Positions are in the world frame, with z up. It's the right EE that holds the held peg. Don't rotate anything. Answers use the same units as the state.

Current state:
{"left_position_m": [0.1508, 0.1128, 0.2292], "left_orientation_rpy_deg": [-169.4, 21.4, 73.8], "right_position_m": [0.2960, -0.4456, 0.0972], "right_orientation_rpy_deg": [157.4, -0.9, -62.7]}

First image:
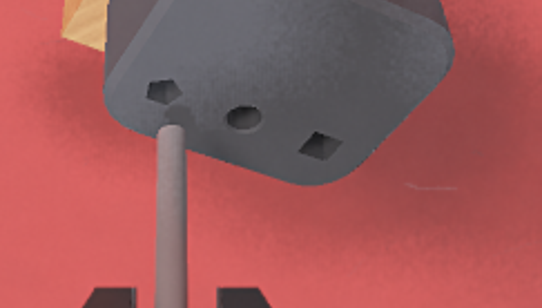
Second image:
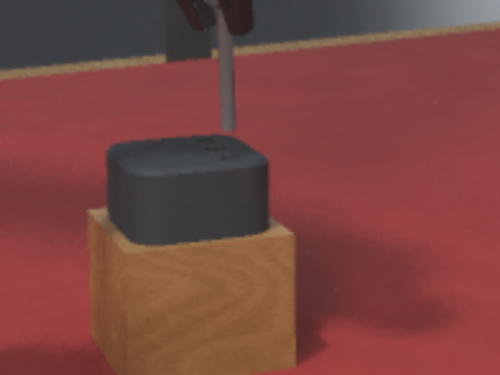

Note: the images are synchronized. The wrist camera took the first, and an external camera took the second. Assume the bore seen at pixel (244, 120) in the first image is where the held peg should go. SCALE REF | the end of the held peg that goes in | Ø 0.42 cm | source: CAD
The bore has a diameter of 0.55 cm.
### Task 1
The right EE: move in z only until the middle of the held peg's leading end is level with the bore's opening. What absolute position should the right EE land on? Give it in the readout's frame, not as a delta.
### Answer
[0.2960, -0.4456, 0.0894]

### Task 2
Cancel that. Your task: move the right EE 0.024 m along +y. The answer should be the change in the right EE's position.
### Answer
[0.0000, 0.0240, 0.0000]
